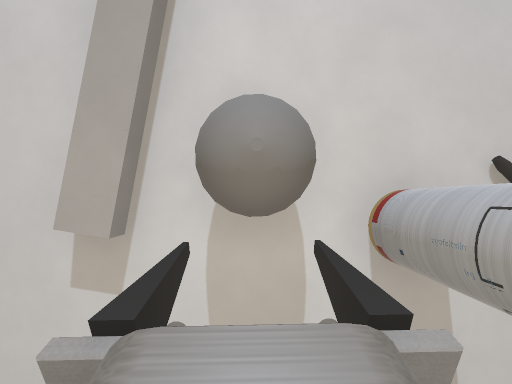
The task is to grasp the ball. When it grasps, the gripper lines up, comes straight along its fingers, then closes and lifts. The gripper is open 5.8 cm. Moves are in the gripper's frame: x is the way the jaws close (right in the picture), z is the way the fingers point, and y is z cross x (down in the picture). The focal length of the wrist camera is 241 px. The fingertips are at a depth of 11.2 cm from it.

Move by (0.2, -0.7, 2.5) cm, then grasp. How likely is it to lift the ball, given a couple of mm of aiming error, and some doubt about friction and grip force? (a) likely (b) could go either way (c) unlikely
c
